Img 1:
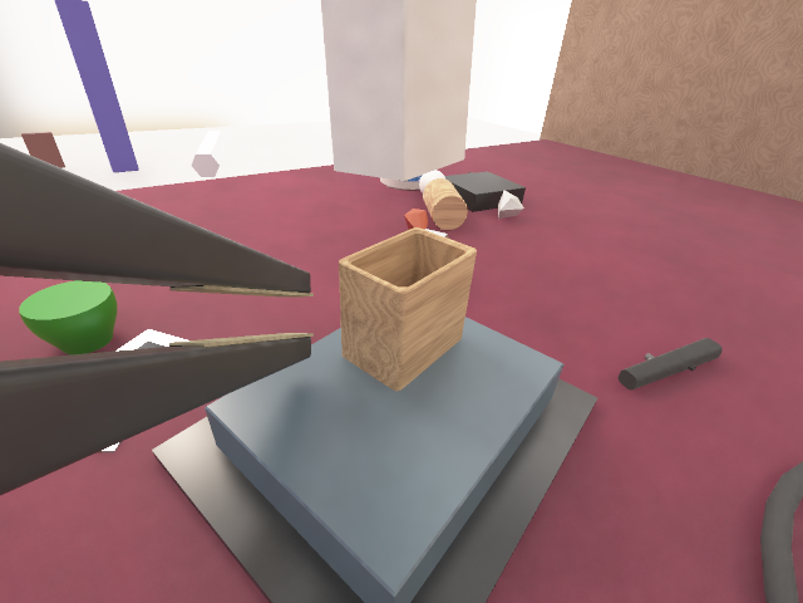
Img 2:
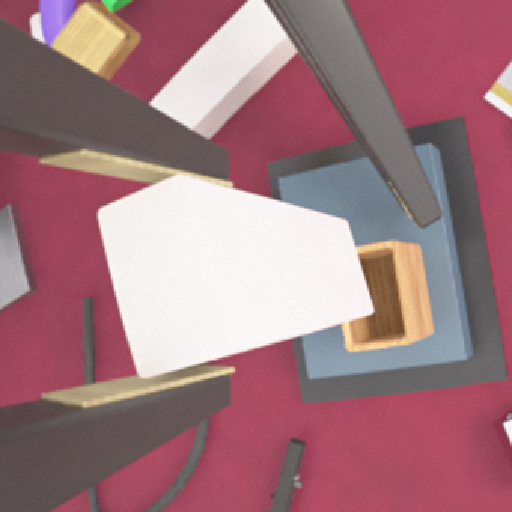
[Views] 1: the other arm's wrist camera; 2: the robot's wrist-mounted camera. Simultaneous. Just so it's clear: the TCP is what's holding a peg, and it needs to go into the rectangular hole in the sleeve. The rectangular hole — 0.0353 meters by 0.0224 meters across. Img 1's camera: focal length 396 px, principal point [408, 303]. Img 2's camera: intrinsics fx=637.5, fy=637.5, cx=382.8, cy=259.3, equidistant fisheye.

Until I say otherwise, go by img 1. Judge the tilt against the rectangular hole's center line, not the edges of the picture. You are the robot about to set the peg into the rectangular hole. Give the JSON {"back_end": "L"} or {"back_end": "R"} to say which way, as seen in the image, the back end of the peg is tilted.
{"back_end": "L"}
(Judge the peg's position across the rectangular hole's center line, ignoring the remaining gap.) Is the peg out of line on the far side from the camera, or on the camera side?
On the camera side, 8.8 mm.
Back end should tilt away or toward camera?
toward
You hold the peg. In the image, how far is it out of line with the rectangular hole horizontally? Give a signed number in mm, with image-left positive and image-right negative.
+3.9 mm
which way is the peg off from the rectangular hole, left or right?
left
